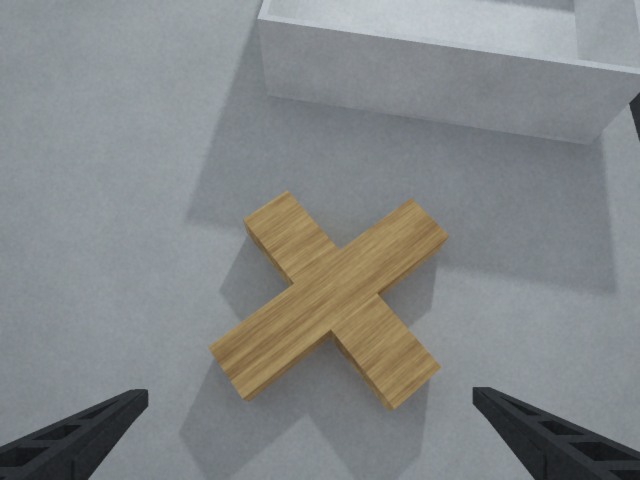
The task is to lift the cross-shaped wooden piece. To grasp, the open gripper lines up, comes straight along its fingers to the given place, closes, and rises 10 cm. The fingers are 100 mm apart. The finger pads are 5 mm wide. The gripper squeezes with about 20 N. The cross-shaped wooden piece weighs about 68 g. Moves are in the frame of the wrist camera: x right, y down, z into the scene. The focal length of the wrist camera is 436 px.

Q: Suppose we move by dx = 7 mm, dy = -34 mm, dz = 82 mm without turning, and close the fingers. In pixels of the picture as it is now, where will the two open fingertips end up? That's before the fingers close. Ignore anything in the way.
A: (228, 268) and (429, 268)

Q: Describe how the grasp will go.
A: It's held firmly, and lifts cleanly.
